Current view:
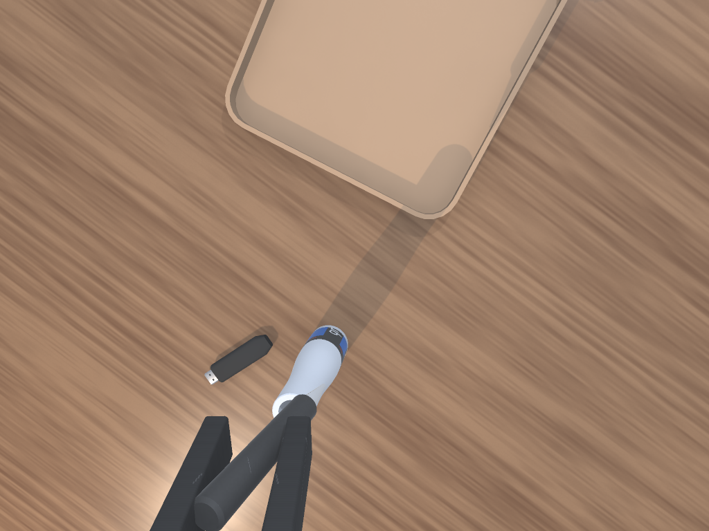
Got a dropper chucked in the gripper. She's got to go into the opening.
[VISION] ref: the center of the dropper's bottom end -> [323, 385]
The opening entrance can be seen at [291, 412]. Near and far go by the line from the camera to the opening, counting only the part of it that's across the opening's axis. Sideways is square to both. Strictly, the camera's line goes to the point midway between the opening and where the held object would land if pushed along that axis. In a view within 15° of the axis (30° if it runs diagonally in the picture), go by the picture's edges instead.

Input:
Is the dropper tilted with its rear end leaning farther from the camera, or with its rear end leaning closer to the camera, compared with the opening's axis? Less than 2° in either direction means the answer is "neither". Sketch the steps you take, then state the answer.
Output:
Tip at [323, 385]
50 mm back along its center line: [256, 459]
If it were straight, that would be at [289, 460]
The difference has a component of 17.3 px farther from the camera
At about 3.03 px/mm, that's 17.3 / 3.03 = 5.7 mm
Its rear end leans asin(5.7 / 50) = 7° that way, so its tip points closer to the camera
=> Farther

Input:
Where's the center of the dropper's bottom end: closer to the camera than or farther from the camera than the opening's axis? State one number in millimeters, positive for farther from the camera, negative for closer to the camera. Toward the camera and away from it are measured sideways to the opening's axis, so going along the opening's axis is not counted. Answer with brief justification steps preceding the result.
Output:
Tip at [323, 385], opening at [291, 412]
Gap along the axis ≈ 1.3 mm
Pushed straight in, it lands at [324, 383]
Its miss has a component of 40.5 px closer to the camera
Scale that way ≈ 2.26 px/mm
Offset = 40.5 / 2.26 = 17.9 mm
=> -17.9

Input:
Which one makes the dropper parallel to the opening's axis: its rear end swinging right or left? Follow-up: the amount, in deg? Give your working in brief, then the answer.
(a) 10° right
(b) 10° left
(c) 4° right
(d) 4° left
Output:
Tip at [323, 385]
50 mm back along its center line: [256, 459]
If it were straight, that would be at [289, 460]
The difference has a component of 30.1 px left
At about 3.45 px/mm, that's 30.1 / 3.45 = 8.7 mm
Its rear end leans asin(8.7 / 50) = 10° that way, so its tip points right
=> a
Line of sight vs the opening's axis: 32°
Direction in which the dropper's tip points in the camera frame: [0.32, -0.19, 0.93]
